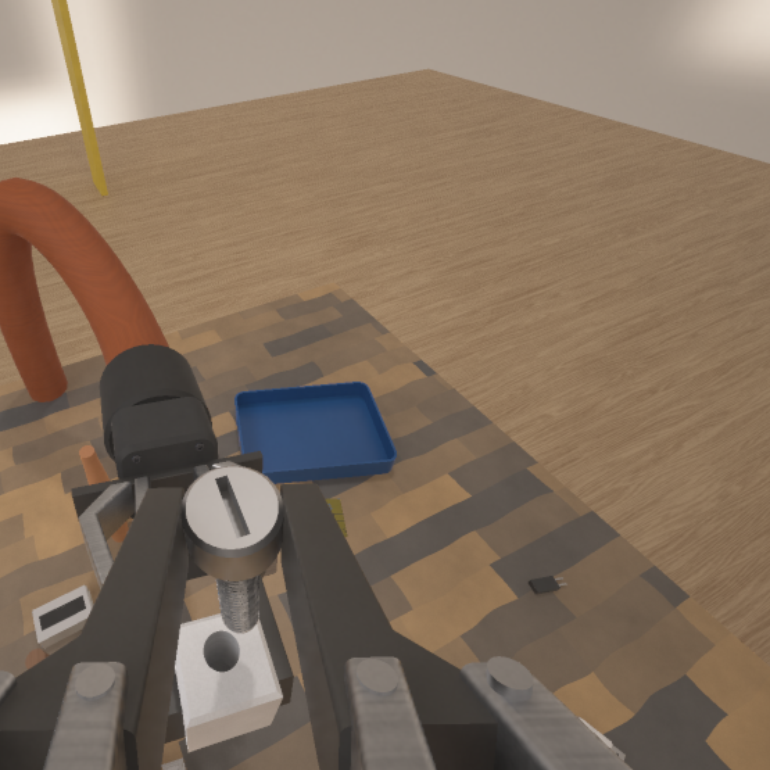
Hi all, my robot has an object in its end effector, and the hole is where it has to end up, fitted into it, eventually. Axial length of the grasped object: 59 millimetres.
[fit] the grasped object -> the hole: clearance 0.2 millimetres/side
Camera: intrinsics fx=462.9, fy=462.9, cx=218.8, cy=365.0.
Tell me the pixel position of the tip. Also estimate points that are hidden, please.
(240, 613)

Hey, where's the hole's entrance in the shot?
(221, 650)

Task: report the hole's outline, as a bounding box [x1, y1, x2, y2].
[203, 630, 239, 671]

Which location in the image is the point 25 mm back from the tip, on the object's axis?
(237, 575)

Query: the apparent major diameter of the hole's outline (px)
41

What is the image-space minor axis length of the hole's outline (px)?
36

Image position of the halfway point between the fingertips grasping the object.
(233, 526)

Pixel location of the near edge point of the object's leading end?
(237, 633)

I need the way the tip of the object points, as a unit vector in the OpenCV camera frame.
[0.06, 0.75, 0.66]

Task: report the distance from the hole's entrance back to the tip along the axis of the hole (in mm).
25.9

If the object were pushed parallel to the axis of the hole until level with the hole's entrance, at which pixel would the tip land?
(235, 642)

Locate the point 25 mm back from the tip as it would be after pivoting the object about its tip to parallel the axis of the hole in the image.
(246, 576)

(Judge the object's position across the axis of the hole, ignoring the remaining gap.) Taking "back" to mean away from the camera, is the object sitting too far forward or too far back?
too far back

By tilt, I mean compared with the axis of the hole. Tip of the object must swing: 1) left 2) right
1
